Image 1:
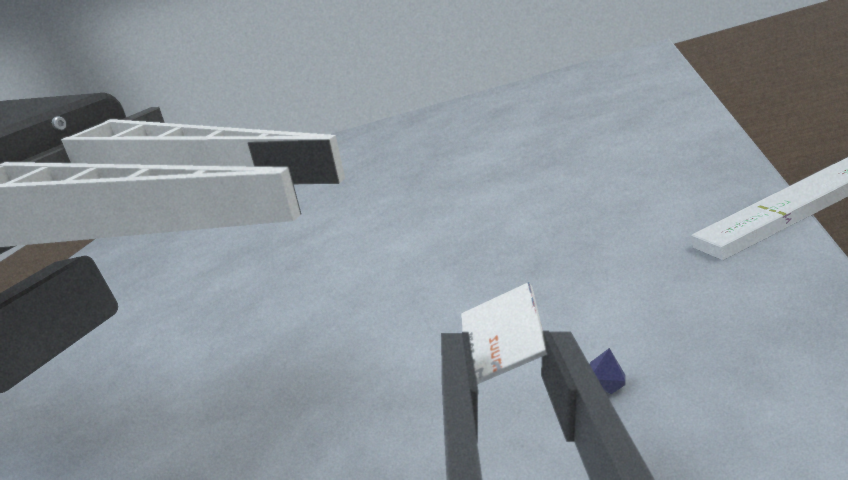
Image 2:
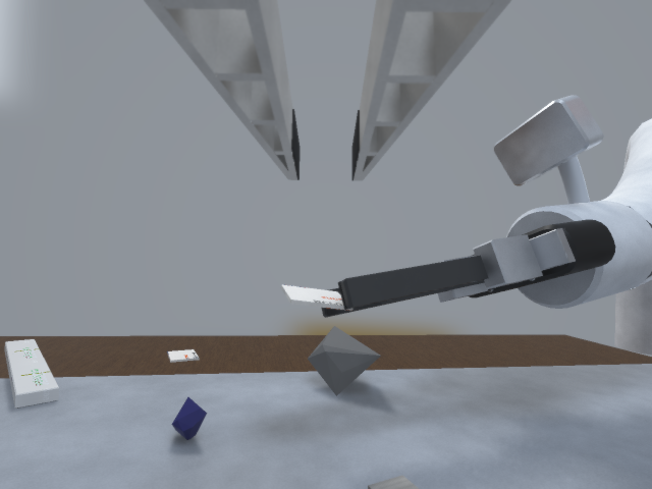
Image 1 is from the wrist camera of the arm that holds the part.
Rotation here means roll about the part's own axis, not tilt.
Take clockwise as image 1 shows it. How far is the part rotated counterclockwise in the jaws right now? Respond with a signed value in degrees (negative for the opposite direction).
30

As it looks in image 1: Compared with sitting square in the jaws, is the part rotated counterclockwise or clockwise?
Counterclockwise

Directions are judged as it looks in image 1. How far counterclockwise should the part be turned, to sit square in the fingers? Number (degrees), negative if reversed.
-30
